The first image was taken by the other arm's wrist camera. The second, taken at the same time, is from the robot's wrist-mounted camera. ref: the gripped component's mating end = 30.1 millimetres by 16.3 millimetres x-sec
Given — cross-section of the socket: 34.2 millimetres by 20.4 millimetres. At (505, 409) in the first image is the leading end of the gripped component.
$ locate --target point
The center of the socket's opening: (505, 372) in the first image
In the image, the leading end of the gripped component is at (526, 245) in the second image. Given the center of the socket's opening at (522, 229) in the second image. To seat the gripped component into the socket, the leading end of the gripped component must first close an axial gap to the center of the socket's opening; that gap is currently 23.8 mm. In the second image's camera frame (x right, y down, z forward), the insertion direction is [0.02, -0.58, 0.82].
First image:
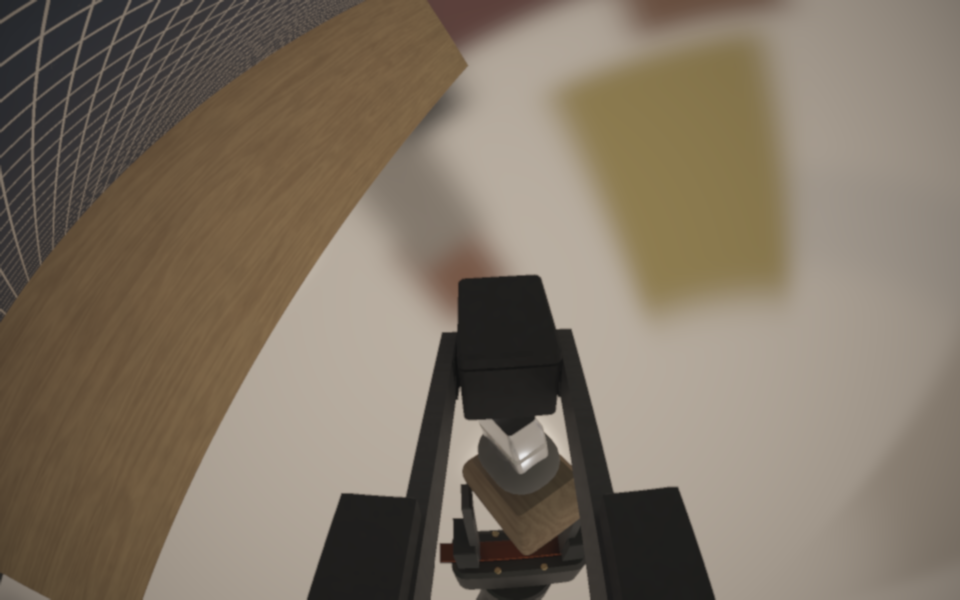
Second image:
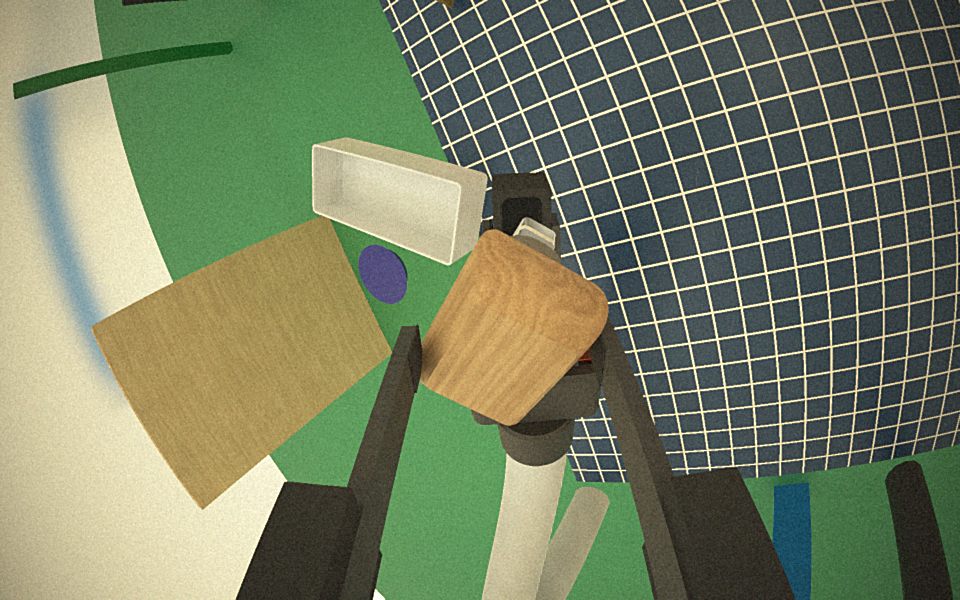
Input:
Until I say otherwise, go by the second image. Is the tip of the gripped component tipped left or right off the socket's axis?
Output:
Right
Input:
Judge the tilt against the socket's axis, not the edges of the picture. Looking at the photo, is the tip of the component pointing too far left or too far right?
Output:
It's pointing too far right.
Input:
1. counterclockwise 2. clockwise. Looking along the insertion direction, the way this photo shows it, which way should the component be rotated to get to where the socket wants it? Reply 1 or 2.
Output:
1
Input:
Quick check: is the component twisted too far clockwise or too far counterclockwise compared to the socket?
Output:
clockwise
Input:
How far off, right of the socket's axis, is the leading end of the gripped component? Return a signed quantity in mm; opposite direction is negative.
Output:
0.5
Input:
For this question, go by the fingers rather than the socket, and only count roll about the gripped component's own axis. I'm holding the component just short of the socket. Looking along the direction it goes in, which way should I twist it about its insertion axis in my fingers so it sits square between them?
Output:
Counterclockwise
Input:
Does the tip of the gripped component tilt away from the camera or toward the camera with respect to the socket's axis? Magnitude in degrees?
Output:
Away, 2°
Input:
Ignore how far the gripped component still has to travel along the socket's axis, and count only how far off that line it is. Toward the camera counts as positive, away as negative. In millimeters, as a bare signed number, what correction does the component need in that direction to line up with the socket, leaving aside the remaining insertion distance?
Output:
-3.3
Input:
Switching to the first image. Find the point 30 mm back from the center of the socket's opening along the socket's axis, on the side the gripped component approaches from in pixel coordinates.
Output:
(506, 426)
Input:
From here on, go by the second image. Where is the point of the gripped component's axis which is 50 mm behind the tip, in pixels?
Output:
(511, 307)
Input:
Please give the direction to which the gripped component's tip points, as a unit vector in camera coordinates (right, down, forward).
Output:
[0.20, -0.56, 0.80]
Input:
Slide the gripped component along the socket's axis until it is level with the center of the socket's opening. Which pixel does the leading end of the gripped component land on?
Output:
(522, 223)
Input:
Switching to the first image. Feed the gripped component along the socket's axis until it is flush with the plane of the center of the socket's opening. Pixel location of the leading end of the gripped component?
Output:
(504, 365)
